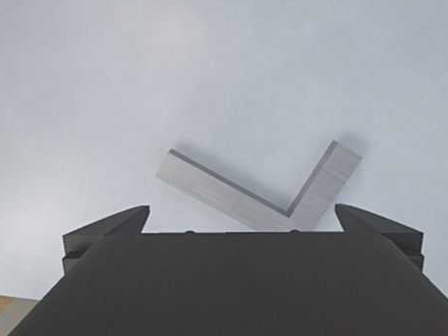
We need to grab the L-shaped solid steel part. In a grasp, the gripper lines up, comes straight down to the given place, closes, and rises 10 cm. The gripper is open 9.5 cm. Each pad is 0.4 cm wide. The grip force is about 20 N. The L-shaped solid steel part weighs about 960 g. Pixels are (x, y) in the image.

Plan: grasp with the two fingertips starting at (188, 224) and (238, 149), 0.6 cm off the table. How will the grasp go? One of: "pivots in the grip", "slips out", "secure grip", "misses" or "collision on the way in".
pivots in the grip
